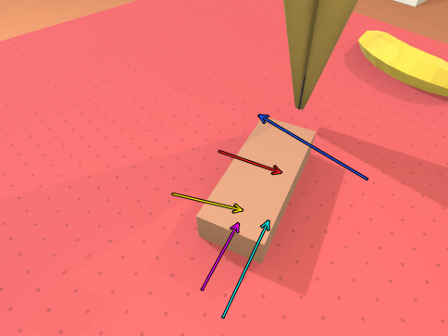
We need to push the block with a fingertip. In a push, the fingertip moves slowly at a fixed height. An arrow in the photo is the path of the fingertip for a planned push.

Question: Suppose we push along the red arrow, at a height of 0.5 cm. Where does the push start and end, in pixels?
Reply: From [219, 151] to [280, 172]

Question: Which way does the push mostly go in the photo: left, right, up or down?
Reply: right

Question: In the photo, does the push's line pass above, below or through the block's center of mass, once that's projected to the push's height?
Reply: Above it

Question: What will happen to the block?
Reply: It slides, and turns clockwise by about 30° (seen from above).
